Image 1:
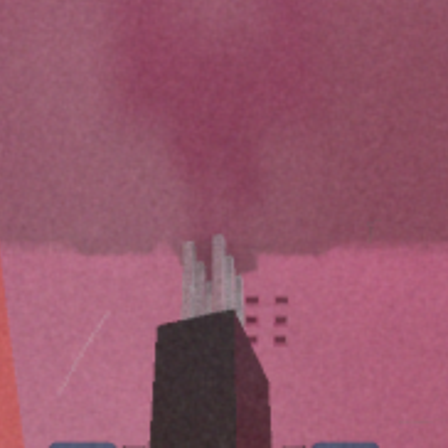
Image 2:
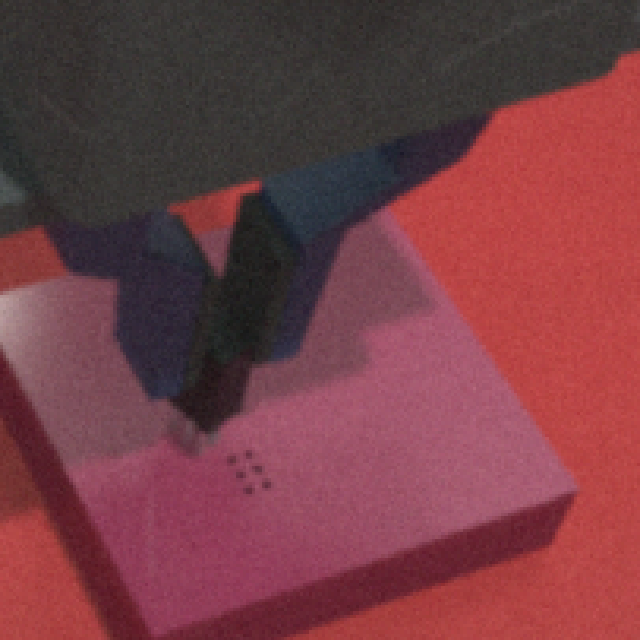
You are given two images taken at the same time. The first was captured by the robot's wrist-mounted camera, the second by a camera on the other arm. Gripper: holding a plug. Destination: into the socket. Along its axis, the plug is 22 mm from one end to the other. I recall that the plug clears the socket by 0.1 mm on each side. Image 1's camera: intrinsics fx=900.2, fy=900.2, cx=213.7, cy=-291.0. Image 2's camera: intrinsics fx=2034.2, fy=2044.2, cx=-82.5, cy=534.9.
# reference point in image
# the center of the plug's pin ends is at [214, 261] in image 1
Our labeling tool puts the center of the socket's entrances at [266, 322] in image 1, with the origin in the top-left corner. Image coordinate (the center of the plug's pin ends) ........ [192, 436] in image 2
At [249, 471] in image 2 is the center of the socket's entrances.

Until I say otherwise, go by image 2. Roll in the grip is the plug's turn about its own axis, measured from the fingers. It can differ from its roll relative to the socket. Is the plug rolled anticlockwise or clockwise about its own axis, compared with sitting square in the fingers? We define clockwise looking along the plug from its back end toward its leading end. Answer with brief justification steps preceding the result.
Across its leading end, its midline runs from [177, 422] to [208, 450]
Square in the fingers, that would run from [183, 419] to [202, 453]
So it's rolled about 19° anticlockwise
Answer: Anticlockwise
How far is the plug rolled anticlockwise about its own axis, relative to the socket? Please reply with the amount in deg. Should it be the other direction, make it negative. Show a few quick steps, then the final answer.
Across its leading end, its midline runs from [177, 422] to [208, 450]
Matched to the socket, that would run from [183, 419] to [202, 453]
So it's rolled about 19° anticlockwise
Answer: 19
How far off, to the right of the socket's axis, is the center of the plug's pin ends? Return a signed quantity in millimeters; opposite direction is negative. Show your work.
Leading end at [192, 436], socket at [249, 471]
Gap along the axis ≈ 0.2 mm
Pushed straight in, it lands at [192, 437]
Its miss has a component of 63.7 px to the left
Scale that way ≈ 7.65 px/mm
Offset = 63.7 / 7.65 = 8.3 mm
Answer: -8.3
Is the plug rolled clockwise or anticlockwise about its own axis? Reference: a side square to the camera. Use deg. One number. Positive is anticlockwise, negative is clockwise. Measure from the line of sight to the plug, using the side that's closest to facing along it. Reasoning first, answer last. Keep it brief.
Across its leading end, its midline runs from [177, 422] to [208, 450]
Square to the camera, that would run from [171, 431] to [214, 441]
So it's rolled about 35° clockwise
Answer: -35
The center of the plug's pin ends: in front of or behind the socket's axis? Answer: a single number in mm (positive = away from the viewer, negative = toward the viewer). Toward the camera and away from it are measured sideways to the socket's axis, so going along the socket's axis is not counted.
3.3
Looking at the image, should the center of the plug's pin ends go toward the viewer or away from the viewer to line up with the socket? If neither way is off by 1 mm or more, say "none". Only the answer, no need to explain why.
Toward
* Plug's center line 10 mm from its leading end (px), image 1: [213, 390]
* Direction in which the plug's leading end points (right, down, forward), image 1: [0.00, -0.37, 0.93]
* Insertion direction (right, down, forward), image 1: [0.00, -0.37, 0.93]
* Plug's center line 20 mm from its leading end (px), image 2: [214, 342]
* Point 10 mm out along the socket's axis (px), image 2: [262, 427]
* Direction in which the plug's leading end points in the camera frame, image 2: [-0.02, 0.54, 0.84]
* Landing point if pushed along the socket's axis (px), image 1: [214, 259]
